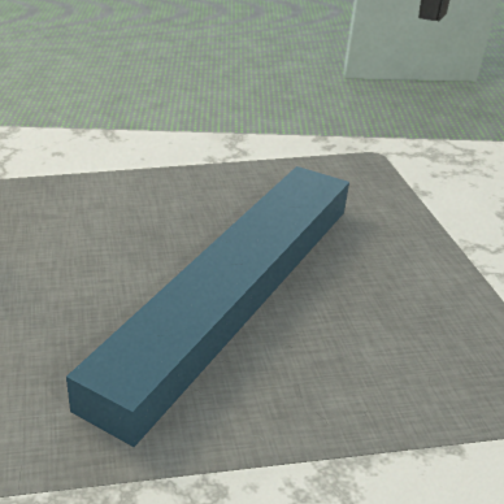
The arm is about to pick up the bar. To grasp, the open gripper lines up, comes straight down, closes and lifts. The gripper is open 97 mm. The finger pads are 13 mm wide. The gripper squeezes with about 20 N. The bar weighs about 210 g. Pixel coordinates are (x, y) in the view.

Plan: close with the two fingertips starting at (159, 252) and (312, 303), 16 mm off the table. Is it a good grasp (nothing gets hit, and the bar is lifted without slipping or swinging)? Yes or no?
Yes
